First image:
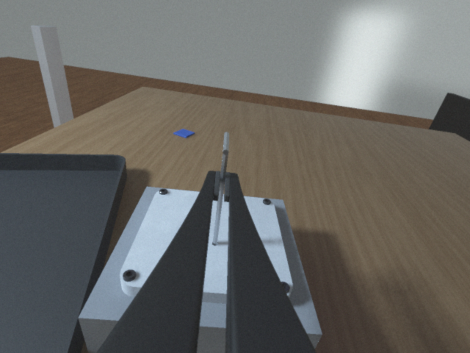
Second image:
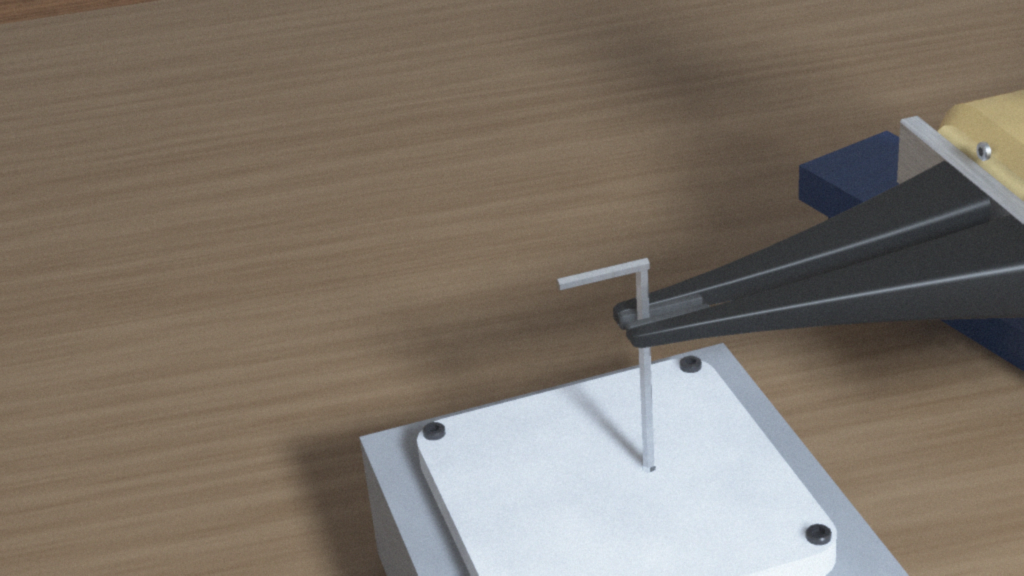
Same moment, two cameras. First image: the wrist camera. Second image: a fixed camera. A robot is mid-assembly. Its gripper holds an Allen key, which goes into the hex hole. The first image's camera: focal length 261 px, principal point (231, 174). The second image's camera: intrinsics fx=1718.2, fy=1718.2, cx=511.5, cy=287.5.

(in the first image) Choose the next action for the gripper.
It's lined up and straight, so guide it straight in.
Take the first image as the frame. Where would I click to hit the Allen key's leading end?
(215, 242)
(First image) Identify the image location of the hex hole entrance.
(215, 243)
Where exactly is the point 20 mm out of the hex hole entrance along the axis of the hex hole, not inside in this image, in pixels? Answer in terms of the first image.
(218, 217)
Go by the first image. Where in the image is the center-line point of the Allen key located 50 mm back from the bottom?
(223, 169)
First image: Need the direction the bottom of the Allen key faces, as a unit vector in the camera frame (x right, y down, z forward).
[-0.12, 0.86, 0.50]
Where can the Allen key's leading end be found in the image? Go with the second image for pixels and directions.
(648, 464)
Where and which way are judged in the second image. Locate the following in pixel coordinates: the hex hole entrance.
(648, 467)
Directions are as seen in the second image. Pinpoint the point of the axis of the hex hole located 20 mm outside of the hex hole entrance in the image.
(645, 405)
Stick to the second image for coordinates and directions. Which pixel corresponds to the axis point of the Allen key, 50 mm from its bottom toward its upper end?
(642, 300)
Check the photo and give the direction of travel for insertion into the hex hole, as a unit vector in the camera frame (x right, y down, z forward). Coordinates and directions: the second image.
[0.08, 0.84, 0.53]
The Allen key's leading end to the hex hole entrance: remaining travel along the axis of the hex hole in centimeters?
0.11 cm
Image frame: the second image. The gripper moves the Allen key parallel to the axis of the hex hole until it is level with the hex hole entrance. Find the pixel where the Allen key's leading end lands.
(649, 468)
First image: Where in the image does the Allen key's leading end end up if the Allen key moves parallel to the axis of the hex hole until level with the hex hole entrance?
(214, 243)
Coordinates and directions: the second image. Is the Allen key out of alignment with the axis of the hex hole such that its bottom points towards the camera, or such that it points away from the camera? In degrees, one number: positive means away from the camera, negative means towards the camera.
0
